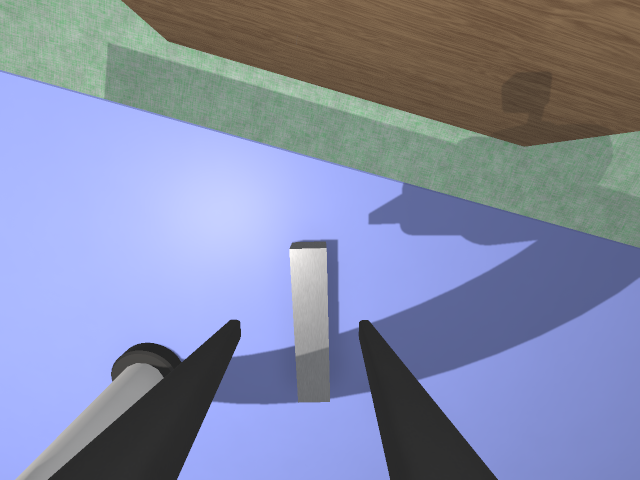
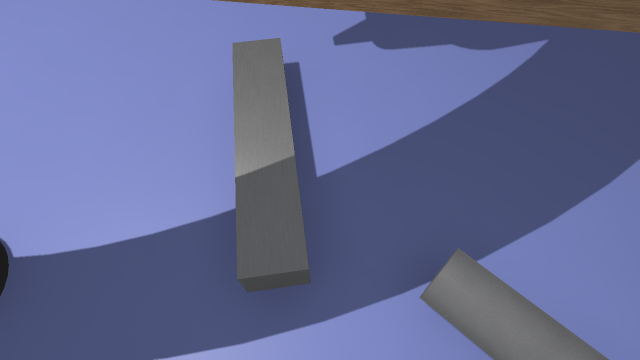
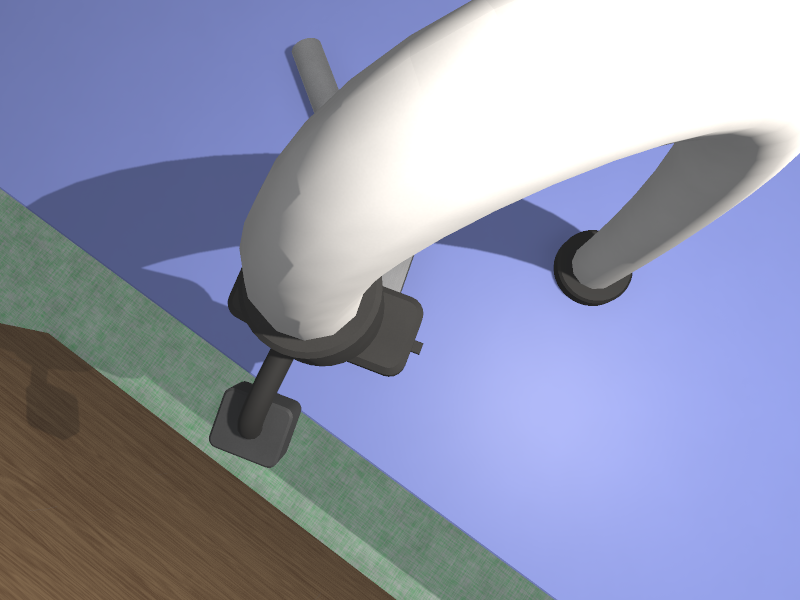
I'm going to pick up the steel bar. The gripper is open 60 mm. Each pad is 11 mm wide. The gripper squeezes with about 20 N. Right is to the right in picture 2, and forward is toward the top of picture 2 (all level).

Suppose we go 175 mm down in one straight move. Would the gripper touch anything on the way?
No.
